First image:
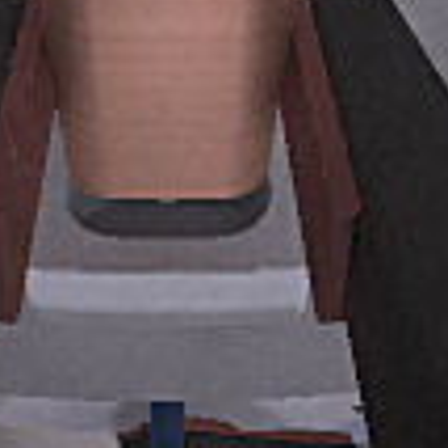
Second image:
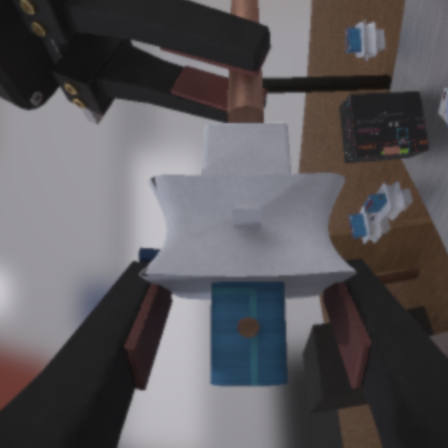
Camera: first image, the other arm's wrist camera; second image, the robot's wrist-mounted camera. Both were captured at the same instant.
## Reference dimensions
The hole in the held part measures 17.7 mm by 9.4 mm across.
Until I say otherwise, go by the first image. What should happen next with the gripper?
It's lined up and straight, so push it straight on.
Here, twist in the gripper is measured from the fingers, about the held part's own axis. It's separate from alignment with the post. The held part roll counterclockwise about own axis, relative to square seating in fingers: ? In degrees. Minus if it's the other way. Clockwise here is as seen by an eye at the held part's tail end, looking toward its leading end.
0
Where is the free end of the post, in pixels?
(167, 157)
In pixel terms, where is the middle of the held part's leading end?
(167, 191)
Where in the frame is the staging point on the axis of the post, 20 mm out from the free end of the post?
(167, 246)
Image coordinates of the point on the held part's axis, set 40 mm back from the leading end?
(167, 325)
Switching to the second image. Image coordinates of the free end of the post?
(246, 125)
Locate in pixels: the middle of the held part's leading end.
(246, 151)
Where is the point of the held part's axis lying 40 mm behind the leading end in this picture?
(248, 338)
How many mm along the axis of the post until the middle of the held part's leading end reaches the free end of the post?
6.8 mm
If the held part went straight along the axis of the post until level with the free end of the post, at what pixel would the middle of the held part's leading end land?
(246, 125)
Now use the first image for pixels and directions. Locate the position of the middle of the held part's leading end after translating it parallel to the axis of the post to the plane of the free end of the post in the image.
(167, 157)
